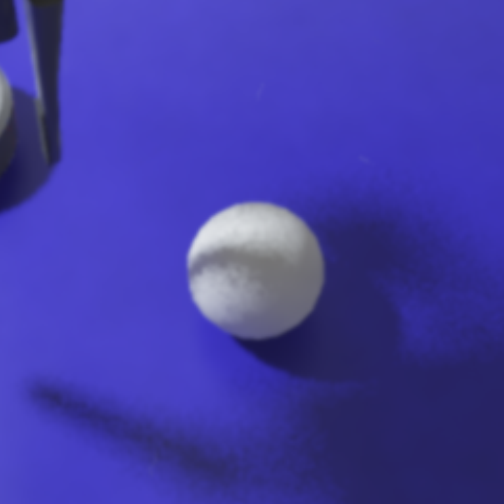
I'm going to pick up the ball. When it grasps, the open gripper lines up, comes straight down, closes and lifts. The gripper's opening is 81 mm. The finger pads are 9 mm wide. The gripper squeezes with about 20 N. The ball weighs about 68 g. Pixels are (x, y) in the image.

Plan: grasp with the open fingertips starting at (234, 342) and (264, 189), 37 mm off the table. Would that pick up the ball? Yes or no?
Yes
